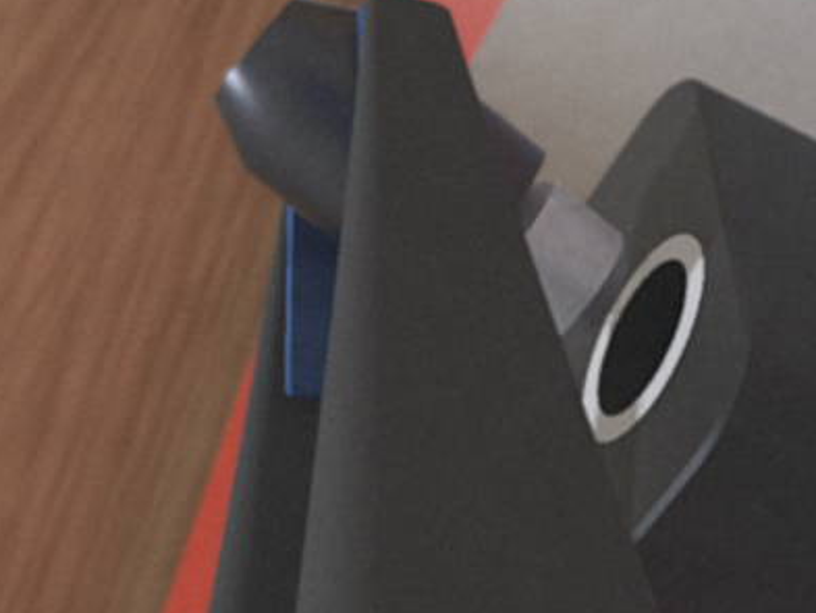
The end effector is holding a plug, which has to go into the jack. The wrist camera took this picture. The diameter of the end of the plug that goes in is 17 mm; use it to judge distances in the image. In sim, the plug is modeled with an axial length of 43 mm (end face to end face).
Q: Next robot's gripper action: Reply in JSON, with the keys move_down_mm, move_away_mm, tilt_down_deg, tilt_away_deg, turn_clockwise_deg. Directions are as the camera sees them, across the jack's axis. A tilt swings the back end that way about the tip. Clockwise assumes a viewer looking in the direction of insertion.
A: {"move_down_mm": -0.2, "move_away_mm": -3.2, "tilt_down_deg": 13, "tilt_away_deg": -5, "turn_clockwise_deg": 0}
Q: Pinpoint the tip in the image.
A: [587, 314]
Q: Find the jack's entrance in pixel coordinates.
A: [641, 337]
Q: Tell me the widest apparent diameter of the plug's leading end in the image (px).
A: 116
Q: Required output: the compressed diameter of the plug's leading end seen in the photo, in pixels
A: 26
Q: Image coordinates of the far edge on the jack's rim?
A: [614, 324]
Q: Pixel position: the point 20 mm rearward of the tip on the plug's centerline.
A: [435, 192]
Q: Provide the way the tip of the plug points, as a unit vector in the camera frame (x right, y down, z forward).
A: [0.78, 0.62, 0.05]
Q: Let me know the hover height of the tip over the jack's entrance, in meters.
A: 0.0050
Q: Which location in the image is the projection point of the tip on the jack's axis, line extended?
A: [597, 316]
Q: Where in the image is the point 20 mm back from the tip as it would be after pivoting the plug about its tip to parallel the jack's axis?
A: [413, 232]
